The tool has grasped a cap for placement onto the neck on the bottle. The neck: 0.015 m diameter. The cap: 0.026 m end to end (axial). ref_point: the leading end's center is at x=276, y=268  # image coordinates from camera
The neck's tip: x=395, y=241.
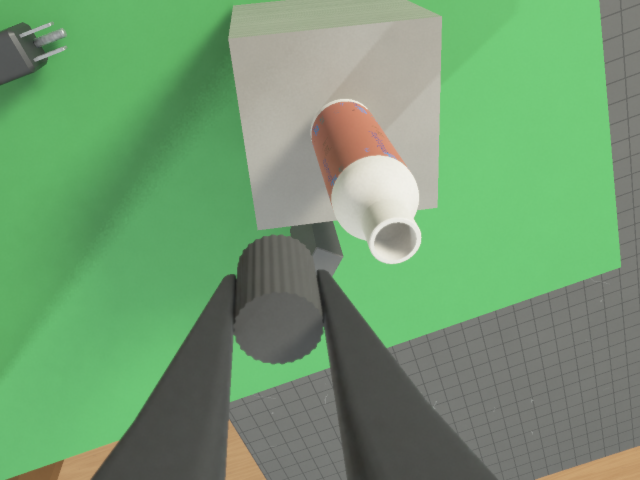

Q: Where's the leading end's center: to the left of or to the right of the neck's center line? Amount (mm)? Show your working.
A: Leading end at x=276, y=268, neck at x=395, y=241
Gap along the axis ≈ 7.2 mm
Pushed straight on, it lands at x=274, y=254
Its miss has a component of 119.6 px to the left
Scale that way ≈ 3.59 px/mm
Offset = 119.6 / 3.59 = 33.3 mm
Final answer: 33.3 mm left
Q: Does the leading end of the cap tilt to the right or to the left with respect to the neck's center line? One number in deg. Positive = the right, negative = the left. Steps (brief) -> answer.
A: Leading end at x=276, y=268
20 mm back along its center line: x=278, y=312
If it were straight, that would be at x=280, y=312
The difference has a component of 1.8 px to the left
At about 4.24 px/mm, that's 1.8 / 4.24 = 0.4 mm
Its back end leans asin(0.4 / 20) = 1° that way, so its leading end points to the right
Final answer: 1
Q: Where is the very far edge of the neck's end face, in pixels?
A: x=400, y=263
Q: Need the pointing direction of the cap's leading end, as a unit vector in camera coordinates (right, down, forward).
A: [-0.09, -0.48, 0.87]
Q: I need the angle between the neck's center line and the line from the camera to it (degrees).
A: 32
